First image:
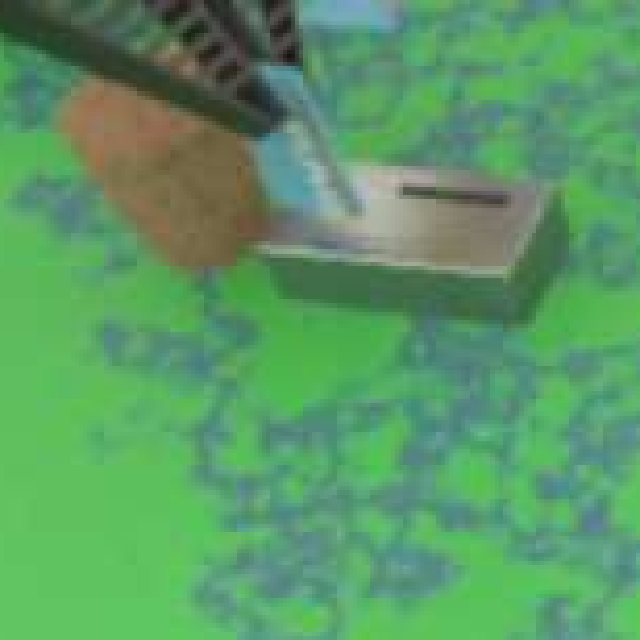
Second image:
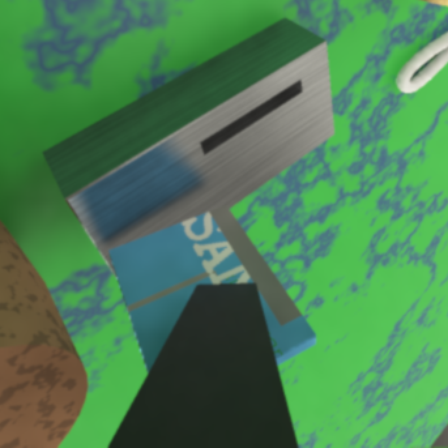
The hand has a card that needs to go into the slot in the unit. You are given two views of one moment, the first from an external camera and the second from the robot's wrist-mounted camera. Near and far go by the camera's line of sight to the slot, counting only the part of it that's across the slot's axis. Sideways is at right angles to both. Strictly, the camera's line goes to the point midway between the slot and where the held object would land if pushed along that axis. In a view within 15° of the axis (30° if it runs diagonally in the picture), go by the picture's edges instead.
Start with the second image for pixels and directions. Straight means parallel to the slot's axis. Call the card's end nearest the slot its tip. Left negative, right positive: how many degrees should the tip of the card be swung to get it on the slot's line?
-4°
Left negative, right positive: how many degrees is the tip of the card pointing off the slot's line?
4°
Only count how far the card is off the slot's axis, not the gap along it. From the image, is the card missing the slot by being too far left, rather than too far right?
Yes
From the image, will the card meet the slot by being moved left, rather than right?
No
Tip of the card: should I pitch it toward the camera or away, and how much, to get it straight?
Toward, 8°
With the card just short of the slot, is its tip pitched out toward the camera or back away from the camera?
Back away from the camera
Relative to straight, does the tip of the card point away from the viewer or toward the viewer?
away
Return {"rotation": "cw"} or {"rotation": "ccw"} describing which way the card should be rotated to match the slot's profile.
{"rotation": "ccw"}
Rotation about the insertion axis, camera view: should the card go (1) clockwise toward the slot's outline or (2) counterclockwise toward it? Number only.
2
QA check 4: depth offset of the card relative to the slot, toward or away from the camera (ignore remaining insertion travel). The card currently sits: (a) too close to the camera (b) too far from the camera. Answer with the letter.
b
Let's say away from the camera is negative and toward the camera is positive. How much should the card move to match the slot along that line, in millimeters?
+4.4 mm
